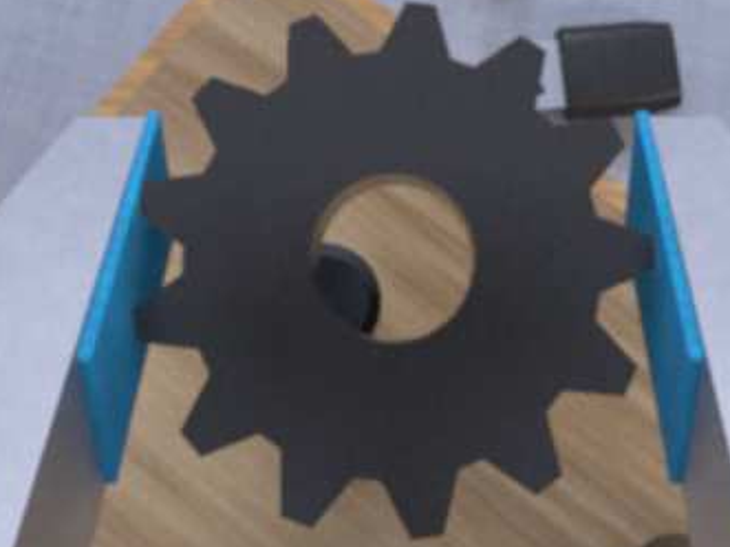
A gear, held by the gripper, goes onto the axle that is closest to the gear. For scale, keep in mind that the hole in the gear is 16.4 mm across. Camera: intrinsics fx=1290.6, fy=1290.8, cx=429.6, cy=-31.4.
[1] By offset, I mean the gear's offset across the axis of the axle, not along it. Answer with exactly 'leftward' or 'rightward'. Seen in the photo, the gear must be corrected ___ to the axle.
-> leftward
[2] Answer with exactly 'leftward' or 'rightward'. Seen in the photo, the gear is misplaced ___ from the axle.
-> rightward
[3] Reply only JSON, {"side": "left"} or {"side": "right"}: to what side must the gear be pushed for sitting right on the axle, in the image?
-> {"side": "left"}
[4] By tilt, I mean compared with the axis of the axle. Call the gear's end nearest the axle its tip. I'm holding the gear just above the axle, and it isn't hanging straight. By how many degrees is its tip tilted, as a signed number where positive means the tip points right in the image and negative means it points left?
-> 3.1°
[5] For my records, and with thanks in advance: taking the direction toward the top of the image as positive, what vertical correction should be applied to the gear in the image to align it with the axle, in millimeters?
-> -4 mm
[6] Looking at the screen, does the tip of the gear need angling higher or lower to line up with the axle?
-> Lower
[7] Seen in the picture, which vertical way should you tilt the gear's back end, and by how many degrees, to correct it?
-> Up, 2.1°
